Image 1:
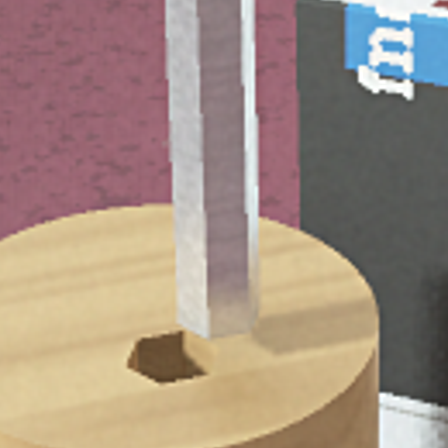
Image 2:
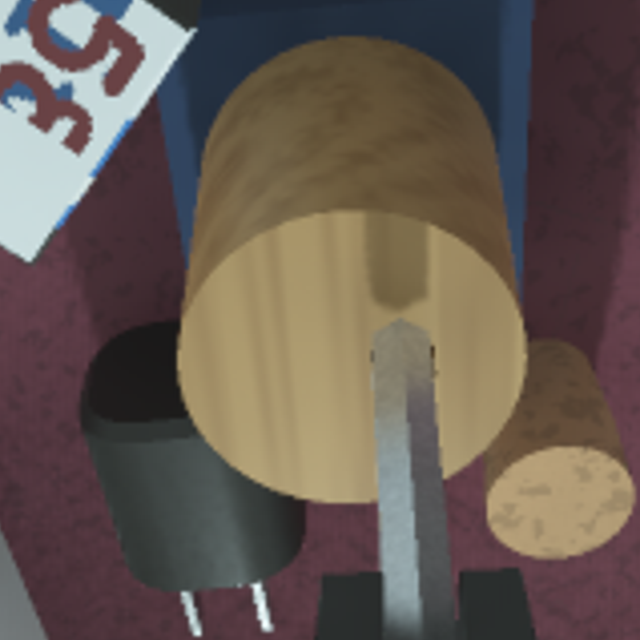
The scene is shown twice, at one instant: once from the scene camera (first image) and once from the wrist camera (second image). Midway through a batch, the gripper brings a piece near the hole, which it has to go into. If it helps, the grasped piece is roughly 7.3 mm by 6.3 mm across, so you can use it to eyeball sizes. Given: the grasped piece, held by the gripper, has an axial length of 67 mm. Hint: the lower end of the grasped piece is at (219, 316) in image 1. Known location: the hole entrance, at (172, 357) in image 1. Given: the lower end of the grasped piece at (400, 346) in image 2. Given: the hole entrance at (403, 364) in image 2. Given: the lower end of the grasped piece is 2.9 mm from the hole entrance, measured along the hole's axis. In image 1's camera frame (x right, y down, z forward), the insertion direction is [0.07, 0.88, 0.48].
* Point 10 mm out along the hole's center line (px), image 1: (167, 256)
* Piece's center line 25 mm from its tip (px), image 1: (210, 56)
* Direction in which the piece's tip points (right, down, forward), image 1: [0.06, 0.87, 0.48]
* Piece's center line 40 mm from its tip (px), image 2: (417, 600)
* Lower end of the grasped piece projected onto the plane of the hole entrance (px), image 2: (399, 331)
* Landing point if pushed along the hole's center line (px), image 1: (220, 345)
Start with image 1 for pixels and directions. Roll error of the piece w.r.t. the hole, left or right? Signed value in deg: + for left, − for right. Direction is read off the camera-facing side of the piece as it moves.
2
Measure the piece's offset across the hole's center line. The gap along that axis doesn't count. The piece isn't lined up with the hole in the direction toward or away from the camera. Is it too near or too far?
Too far
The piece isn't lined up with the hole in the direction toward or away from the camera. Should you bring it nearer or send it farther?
Nearer
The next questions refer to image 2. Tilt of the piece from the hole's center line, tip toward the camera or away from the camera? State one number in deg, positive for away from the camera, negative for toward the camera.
0
